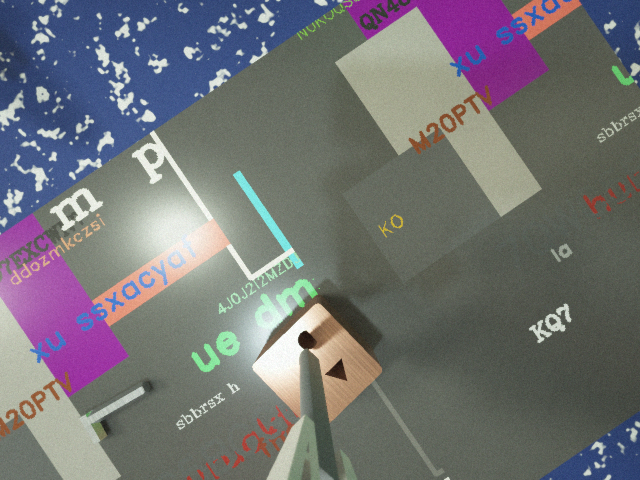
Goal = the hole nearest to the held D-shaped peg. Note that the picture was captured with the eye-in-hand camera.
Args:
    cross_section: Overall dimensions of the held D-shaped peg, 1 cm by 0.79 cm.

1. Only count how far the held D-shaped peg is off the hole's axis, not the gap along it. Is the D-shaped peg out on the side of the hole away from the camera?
Yes
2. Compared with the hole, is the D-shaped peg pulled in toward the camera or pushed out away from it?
Pushed out
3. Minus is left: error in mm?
2.1 mm
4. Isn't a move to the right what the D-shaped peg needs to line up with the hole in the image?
No
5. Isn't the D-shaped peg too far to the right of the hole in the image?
Yes
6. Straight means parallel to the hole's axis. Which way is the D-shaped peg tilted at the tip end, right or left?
Left
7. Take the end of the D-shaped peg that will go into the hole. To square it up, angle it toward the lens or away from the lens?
Away from the lens
